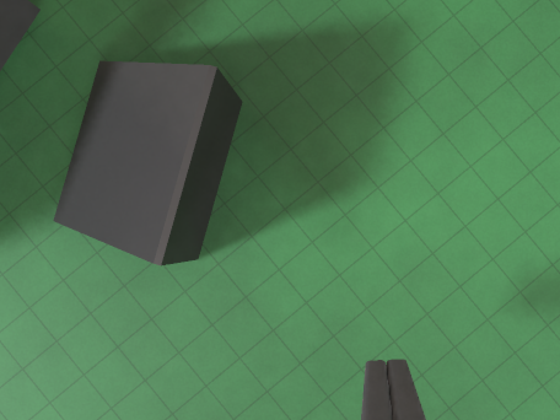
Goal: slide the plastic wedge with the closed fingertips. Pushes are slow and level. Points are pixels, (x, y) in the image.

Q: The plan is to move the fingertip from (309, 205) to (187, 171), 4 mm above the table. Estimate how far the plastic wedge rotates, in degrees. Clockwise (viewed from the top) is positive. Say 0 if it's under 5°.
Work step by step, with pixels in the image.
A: In the image, it goes mostly left.
The center of mass is at (157, 161). Projected to the push's height, it's at (166, 165).
The push's line passes through the center of mass.
Pushing left, through the center of mass, slides it with almost no turn.
Answer: 0
